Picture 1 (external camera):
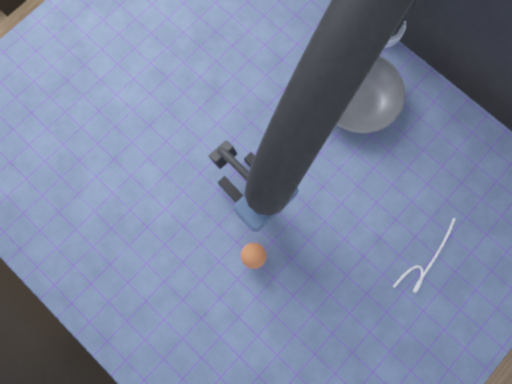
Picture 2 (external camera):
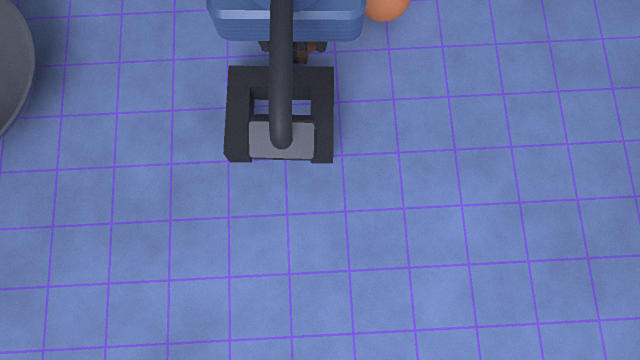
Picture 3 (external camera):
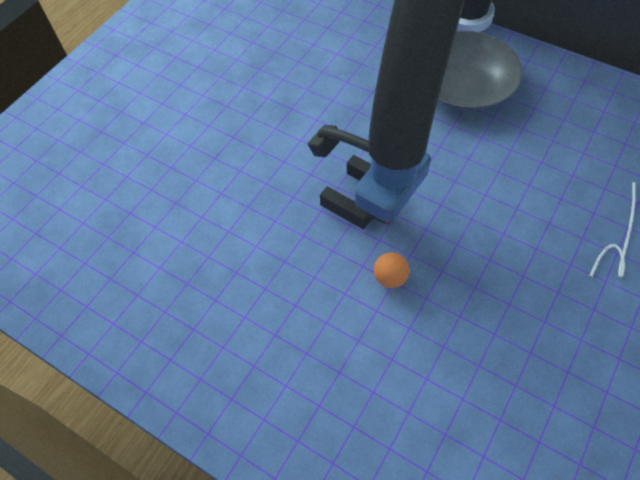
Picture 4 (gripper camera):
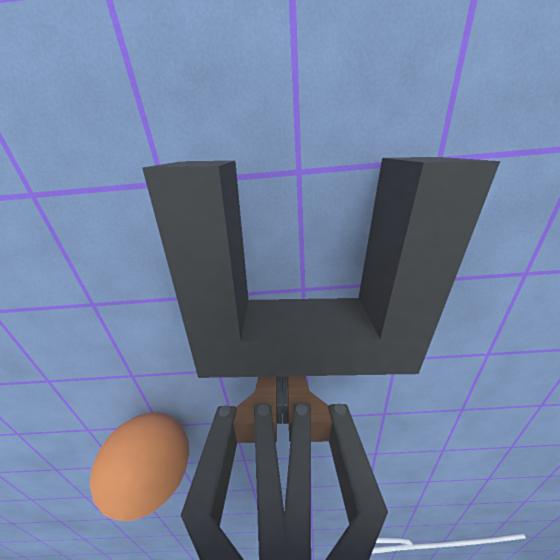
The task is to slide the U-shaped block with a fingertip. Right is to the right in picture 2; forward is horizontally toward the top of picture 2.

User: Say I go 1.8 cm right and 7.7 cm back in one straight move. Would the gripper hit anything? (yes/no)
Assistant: yes
